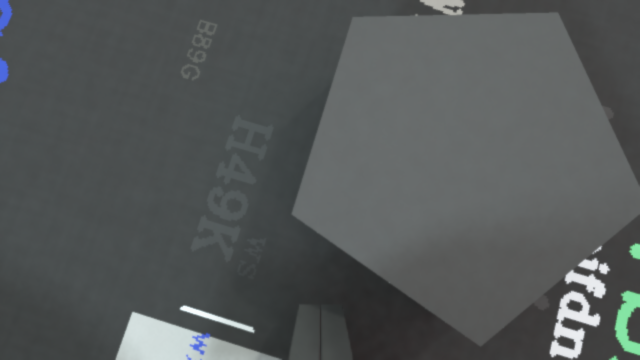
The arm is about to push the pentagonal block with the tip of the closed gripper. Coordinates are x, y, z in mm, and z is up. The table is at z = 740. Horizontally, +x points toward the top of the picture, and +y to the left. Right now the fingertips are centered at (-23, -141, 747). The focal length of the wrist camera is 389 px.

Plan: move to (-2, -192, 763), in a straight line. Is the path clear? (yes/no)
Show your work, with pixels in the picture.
Path of the gripper's tip: (320, 330) to (521, 260)
Height above the table: 7 mm to 23 mm
After 16 mm, a finger hits the pentagonal block at (396, 286).
Answer: no
